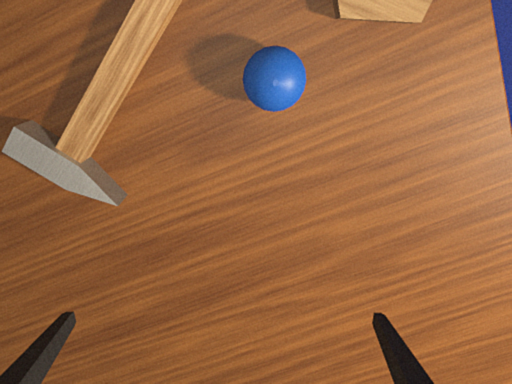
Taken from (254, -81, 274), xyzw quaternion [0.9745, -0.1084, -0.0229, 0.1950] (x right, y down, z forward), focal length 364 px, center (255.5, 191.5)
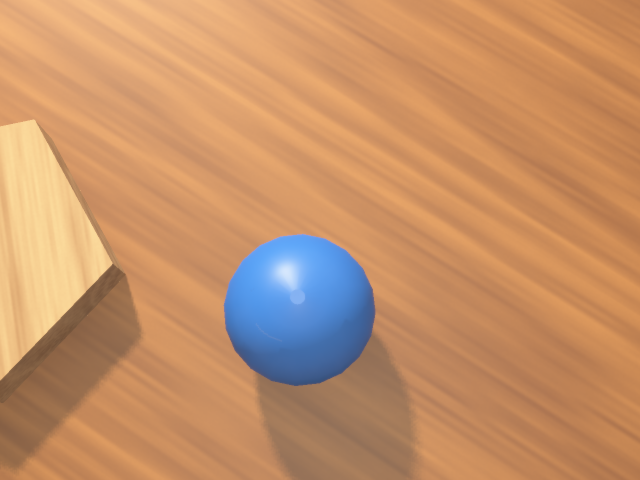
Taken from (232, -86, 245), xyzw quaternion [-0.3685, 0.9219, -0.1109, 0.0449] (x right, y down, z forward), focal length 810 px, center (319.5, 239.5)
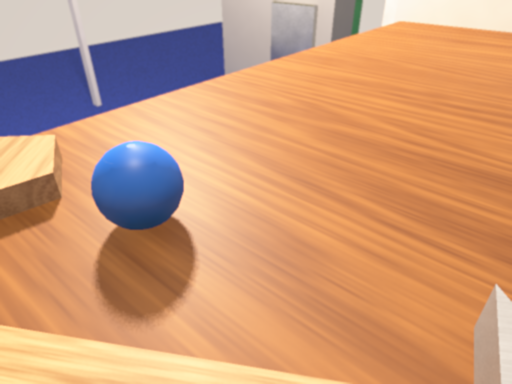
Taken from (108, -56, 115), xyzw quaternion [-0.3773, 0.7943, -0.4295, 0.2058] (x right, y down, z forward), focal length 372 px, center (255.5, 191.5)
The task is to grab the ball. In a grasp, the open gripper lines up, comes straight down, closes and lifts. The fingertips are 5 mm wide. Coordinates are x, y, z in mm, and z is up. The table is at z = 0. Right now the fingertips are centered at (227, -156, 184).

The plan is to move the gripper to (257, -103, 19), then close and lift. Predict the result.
It's held firmly, and lifts cleanly.

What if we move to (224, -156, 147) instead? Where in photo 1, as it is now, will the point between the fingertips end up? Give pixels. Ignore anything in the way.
(226, 254)

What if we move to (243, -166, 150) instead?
(276, 269)

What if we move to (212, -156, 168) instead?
(189, 292)

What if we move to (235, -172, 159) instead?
(259, 298)

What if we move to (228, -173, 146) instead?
(245, 285)

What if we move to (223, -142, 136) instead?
(215, 211)

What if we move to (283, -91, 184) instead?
(387, 59)
